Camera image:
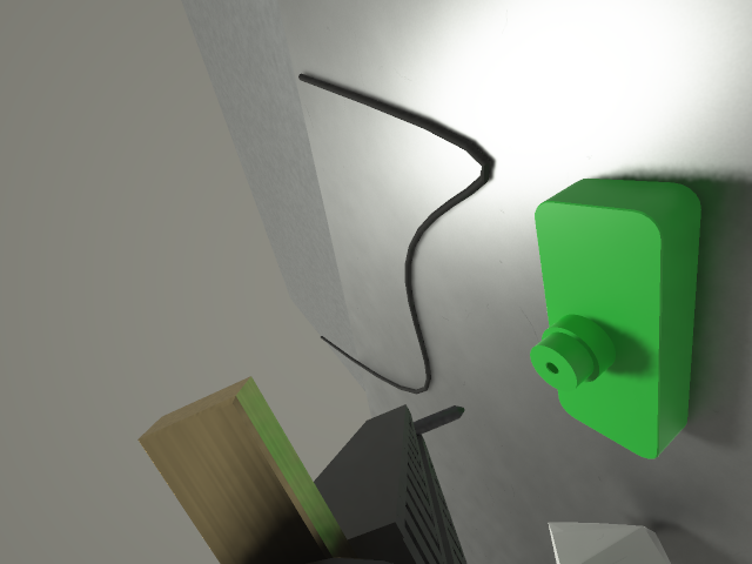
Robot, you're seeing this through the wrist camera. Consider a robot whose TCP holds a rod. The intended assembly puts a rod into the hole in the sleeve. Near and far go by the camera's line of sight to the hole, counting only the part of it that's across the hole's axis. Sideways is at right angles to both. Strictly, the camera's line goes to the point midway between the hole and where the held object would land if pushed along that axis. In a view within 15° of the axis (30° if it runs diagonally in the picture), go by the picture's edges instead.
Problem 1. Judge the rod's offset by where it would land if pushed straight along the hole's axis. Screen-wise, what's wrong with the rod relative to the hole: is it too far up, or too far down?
It's too far up on the screen.

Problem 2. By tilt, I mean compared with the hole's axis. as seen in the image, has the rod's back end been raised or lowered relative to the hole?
it's been raised.

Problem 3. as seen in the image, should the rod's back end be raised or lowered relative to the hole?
it should be lowered.
